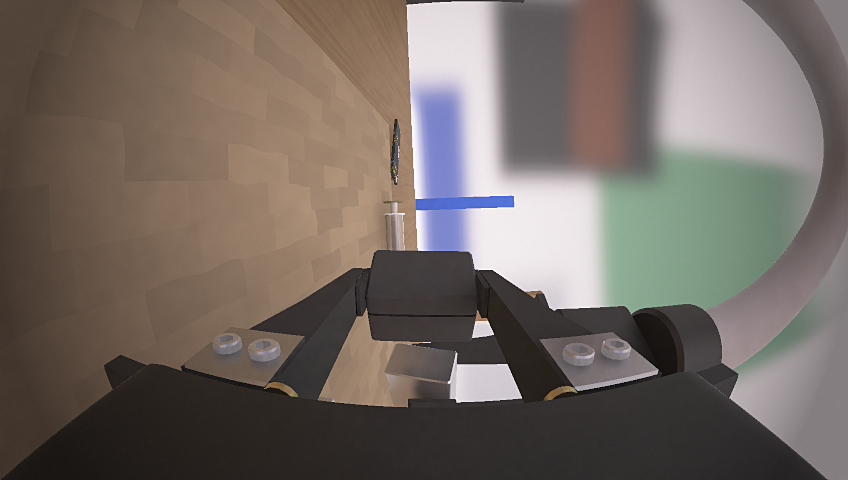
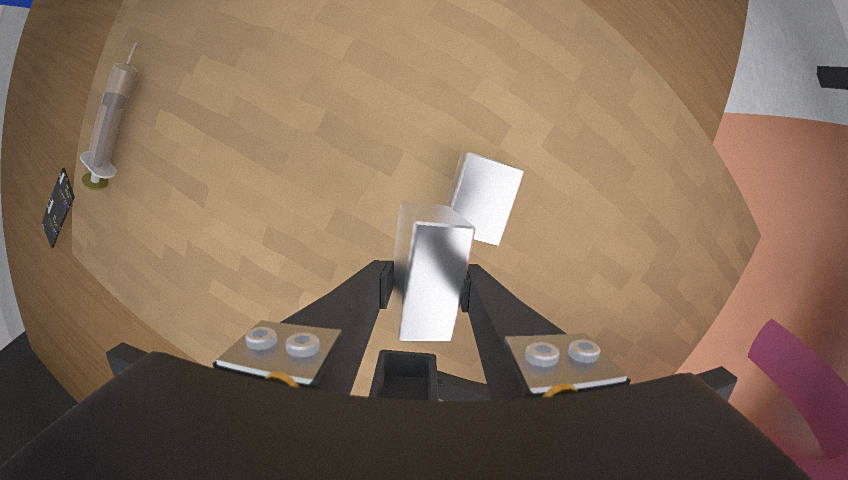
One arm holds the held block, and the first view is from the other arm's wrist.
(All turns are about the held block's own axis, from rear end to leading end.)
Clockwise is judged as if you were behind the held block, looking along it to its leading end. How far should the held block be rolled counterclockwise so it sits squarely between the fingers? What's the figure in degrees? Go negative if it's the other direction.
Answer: -13
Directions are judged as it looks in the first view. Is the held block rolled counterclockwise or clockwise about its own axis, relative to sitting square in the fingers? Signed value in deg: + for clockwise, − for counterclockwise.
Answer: +13
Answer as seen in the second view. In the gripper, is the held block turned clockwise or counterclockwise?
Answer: Counterclockwise
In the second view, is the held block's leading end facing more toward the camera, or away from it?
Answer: Away
